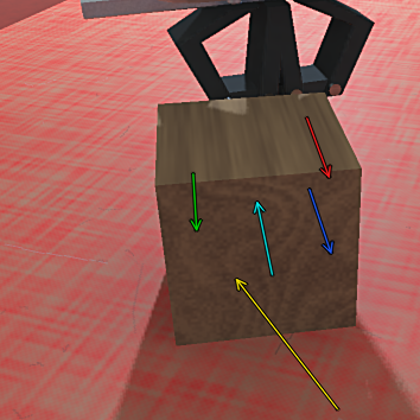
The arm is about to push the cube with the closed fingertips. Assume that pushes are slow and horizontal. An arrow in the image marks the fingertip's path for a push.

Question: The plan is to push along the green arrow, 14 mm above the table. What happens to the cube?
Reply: It slides, and turns counterclockwise by about 10° (seen from above).
